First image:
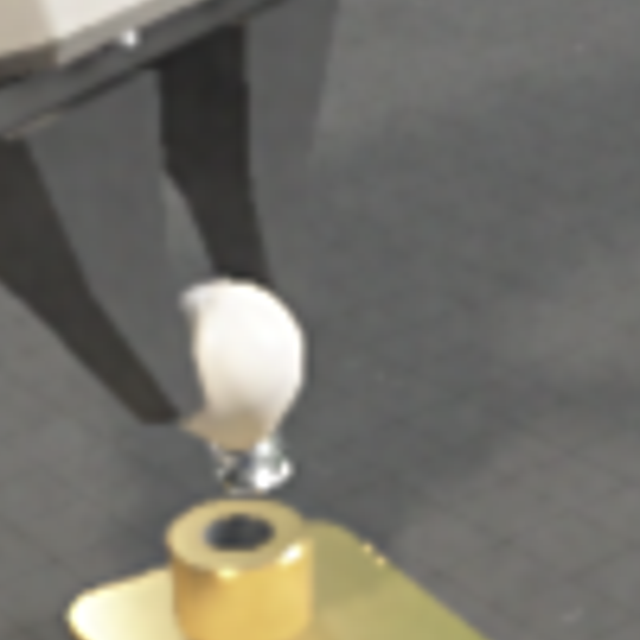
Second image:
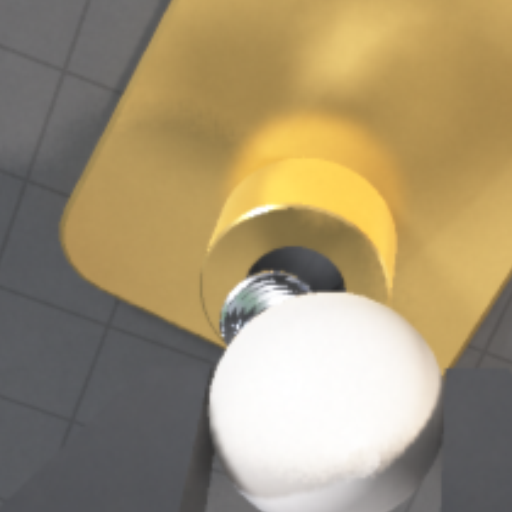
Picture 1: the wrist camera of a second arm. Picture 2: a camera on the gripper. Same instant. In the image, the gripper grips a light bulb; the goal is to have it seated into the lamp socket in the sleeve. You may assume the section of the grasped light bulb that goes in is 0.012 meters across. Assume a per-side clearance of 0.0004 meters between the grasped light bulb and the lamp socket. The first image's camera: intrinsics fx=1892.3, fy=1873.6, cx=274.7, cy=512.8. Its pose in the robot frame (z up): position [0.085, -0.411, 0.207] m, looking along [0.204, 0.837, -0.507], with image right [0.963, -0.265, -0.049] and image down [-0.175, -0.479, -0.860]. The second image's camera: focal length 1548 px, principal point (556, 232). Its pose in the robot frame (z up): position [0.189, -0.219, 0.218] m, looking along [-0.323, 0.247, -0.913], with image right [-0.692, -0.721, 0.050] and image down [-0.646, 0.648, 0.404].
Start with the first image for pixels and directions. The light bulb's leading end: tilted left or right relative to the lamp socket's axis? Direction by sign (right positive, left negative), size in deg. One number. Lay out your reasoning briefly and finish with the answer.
Leading end at (253, 470)
30 mm back along its center line: (220, 345)
If it were straight, that would be at (243, 306)
The difference has a component of 25.3 px left
At about 6.38 px/mm, that's 25.3 / 6.38 = 4.0 mm
Its back end leans asin(4.0 / 30) = 8° that way, so its leading end points right
So: 8
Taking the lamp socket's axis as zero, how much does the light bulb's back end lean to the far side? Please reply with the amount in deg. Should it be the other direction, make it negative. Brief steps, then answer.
If it were straight, the light bulb would be seen about 61° from end-on
It's seen about 42° from end-on
Its back end leans 61 - 42 = 19° to the near side, so its leading end points to the far side
So: -19
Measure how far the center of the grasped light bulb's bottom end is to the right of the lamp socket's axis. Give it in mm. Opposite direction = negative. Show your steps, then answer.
Leading end at (253, 470), lamp socket at (237, 533)
Gap along the axis ≈ 12.2 mm
Pushed straight in, it lands at (257, 532)
Its miss has a component of 19.7 px right
Scale that way ≈ 5.88 px/mm
Offset = 19.7 / 5.88 = 3.4 mm
So: 3.4
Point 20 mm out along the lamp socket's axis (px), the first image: (230, 430)
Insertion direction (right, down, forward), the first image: [0.05, 0.86, 0.51]
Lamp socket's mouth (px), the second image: (295, 292)
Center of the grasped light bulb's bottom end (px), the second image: (268, 316)
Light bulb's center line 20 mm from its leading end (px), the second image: (312, 384)
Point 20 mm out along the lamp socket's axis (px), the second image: (276, 369)
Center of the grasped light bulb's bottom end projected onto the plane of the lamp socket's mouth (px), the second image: (280, 271)
